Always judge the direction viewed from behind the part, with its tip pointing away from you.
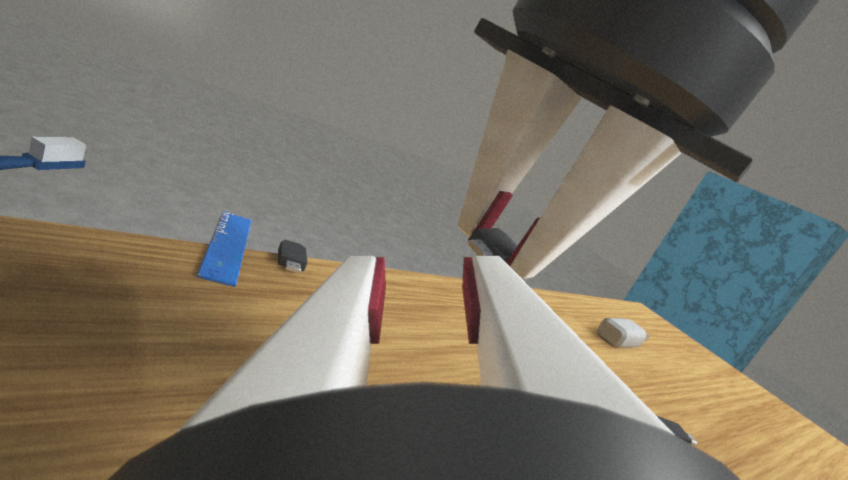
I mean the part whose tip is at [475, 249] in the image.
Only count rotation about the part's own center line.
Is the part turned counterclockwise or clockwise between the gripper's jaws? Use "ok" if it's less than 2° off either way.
Counterclockwise
